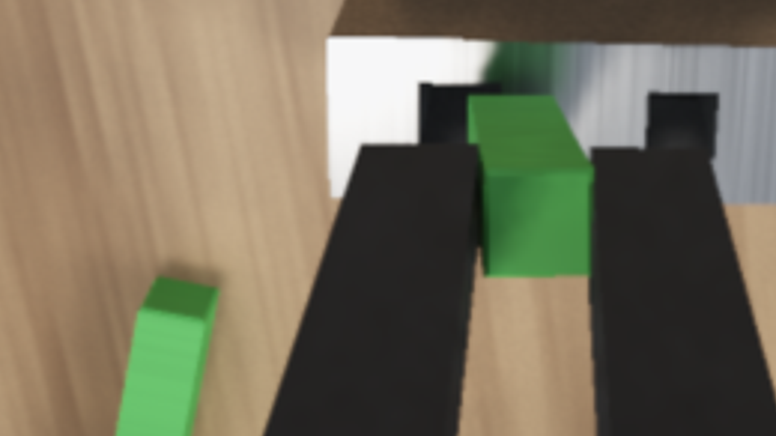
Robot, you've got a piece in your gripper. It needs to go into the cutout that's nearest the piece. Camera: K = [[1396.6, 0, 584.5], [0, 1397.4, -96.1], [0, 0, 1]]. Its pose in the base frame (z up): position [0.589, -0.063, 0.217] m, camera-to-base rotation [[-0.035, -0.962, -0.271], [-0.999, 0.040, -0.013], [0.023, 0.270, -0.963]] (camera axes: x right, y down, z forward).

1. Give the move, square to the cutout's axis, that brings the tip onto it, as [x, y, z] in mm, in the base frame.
[0.4, 7.1, 0.0]
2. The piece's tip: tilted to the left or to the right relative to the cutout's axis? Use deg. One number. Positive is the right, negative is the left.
-4
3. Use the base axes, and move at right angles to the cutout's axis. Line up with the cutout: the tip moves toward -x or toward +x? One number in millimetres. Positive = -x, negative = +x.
0
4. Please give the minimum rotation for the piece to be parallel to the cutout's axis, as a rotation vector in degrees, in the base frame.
[-6, -13, 0]
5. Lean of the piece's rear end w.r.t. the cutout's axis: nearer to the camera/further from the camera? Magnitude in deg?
14° nearer
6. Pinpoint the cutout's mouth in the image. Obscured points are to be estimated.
[458, 121]
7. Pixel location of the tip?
[510, 136]
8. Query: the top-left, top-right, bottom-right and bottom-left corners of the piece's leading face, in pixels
[472, 98], [548, 98], [547, 173], [471, 174]
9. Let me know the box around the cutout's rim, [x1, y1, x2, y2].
[416, 81, 501, 160]
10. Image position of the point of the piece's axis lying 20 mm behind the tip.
[521, 170]
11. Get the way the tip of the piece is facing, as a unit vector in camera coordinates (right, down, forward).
[-0.12, -0.04, 0.99]
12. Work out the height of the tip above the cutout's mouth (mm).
5
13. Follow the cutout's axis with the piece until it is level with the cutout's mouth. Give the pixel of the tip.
[511, 121]
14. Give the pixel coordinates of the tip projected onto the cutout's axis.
[456, 136]
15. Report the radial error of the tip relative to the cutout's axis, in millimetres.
7
